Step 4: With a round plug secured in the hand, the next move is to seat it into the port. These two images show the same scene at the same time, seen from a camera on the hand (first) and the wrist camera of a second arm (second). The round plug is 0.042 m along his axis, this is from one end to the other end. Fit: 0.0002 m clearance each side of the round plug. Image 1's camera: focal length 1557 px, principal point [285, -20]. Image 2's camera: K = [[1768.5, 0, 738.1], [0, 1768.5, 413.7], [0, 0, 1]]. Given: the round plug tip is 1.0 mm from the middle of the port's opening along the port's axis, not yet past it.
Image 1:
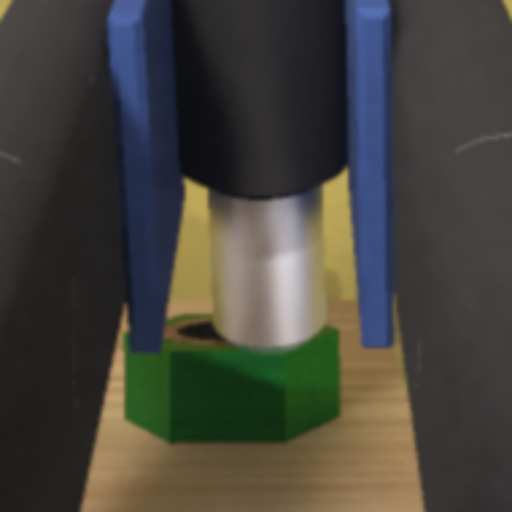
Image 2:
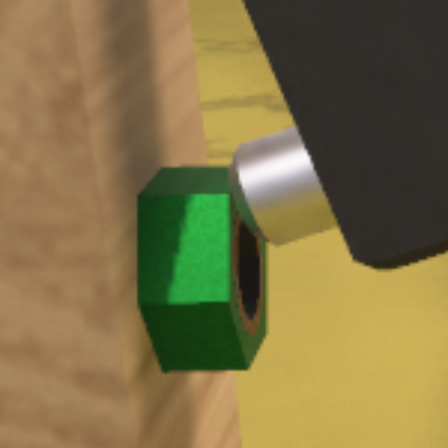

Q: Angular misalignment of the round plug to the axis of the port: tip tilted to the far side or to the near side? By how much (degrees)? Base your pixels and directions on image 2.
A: 5° to the far side

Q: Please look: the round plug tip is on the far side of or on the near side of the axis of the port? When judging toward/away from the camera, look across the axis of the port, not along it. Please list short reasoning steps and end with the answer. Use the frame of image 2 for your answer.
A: Image 2: tip at [245, 200], port at [248, 267]
Image 1: tip at [270, 333], port at [231, 330]
Let g be the gap along the axis, d the offset away from image 2's camera, and s the offset downward in image 2
s ≈ -5.3 mm
In image 2 it looks 0.0 mm out along the axis: 0.98 g + 0.2 d = 0.0
In image 1 it looks 2.9 mm across the axis (right is positive): -0.94 d + 0.34 s = 2.9
Solving: g = 1.0 mm, d = -5.0 mm
Answer: near side

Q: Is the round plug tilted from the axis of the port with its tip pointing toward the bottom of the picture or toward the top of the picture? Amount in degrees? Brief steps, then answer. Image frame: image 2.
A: Tip at [245, 200]
10 mm back along its center line: [364, 161]
If it were straight, that would be at [372, 198]
The difference has a component of 36.9 px toward the top of the picture
At about 12.75 px/mm, that's 36.9 / 12.75 = 2.9 mm
Its rear end leans asin(2.9 / 10) = 17° that way, so its tip points toward the bottom of the picture
Answer: 17° down
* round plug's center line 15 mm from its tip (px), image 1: [263, 148]
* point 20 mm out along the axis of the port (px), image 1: [227, 78]
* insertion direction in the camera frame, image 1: [0.01, 1.00, -0.03]
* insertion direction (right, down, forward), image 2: [-1.00, 0.03, -0.06]
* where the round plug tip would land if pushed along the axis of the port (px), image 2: [231, 201]
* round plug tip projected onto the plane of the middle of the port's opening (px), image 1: [270, 347]

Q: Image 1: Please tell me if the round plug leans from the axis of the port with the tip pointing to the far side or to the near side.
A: far side

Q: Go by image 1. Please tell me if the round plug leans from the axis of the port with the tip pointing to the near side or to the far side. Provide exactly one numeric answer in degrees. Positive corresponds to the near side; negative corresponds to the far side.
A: -17
